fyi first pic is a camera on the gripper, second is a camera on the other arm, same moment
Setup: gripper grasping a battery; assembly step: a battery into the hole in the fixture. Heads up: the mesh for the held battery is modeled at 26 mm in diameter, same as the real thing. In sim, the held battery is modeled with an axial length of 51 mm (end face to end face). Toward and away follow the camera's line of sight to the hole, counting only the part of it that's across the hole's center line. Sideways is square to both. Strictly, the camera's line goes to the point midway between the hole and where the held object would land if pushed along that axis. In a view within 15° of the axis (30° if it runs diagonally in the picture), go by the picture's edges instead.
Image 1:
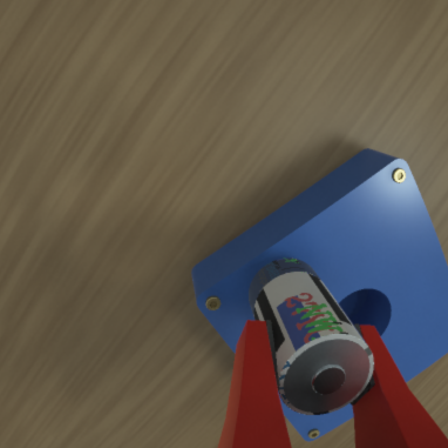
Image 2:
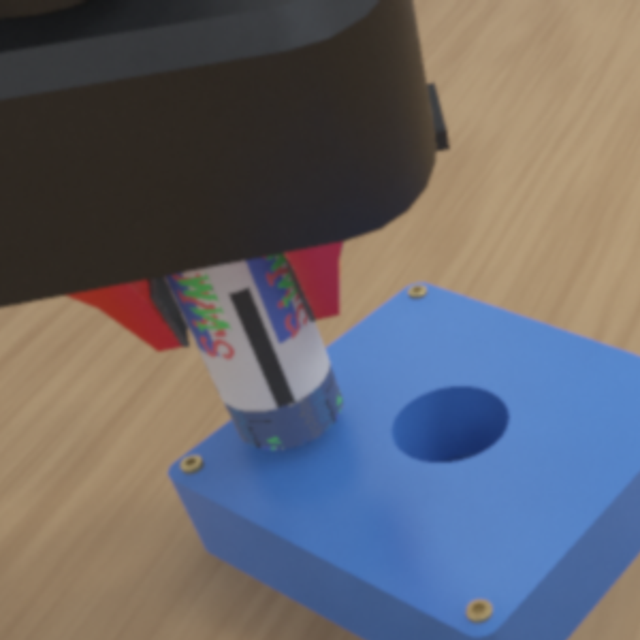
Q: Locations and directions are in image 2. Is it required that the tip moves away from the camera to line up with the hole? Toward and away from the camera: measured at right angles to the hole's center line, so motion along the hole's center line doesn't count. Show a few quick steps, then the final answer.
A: Image 2: tip at (290, 414), hole at (450, 423)
Image 1: tip at (284, 291), hole at (360, 320)
Let g be the gap along the axis, d the offset away from image 2's camera, and s the offset to the right in image 2
s ≈ -35.7 mm
In image 2 it looks 10.0 mm out along the axis: 0.78 g + 0.63 d + 0.06 s = 10.0
In image 1 it looks -25.2 mm out along the axis: 0.65 g - 0.54 d + 0.54 s = -25.2
Solving: g = 3.4 mm, d = 15.1 mm
=> No
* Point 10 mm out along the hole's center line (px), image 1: (371, 334)
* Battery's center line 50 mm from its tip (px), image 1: (327, 378)
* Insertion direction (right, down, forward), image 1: [-0.02, -0.36, 0.93]
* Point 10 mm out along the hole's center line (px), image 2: (443, 390)
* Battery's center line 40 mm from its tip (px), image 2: (231, 272)
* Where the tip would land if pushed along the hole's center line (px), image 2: (294, 425)
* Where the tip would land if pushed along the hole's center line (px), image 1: (281, 287)
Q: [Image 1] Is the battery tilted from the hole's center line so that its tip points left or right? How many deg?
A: Right, 1 deg
